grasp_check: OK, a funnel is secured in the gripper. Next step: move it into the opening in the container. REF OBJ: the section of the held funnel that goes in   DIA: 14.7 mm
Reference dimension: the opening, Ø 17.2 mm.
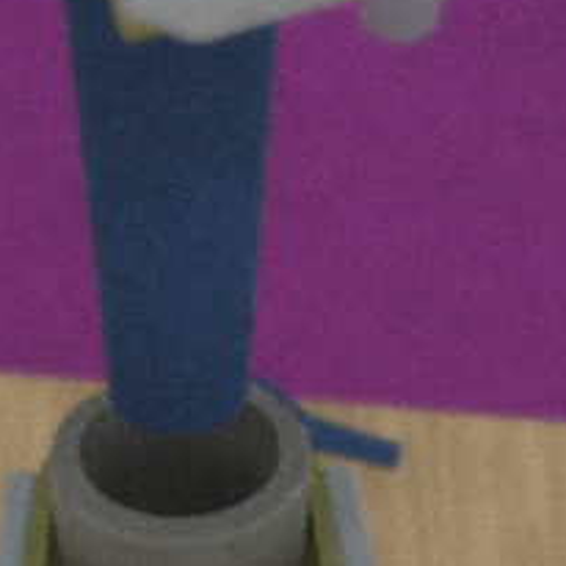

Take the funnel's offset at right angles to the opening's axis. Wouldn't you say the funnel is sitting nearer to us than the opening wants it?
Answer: No
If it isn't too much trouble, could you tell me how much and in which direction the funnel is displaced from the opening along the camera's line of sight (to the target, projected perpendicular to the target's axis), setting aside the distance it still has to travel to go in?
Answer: 2 mm away from the camera
